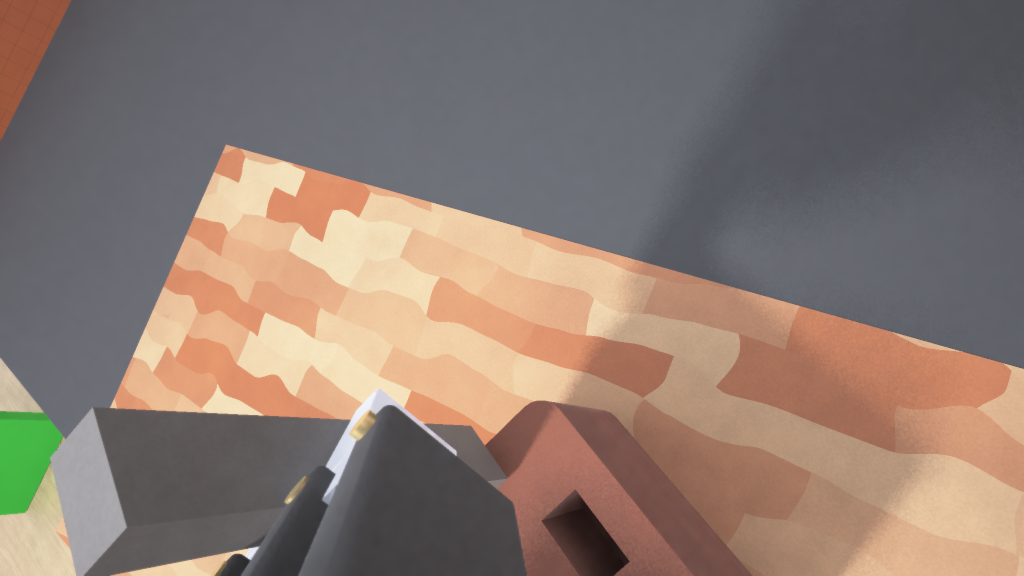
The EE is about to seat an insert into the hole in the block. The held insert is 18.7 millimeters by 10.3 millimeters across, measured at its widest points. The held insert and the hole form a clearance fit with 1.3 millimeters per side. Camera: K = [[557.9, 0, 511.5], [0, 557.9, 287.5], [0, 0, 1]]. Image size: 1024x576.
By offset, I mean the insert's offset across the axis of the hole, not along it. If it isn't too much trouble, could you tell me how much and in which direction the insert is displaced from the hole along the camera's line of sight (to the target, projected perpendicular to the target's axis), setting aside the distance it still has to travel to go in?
25.5 mm away from the camera
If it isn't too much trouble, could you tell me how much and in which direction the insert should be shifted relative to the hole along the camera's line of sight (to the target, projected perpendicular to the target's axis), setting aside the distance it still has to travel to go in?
25.5 mm toward the camera
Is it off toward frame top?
Yes
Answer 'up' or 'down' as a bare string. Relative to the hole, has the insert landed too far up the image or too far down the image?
up
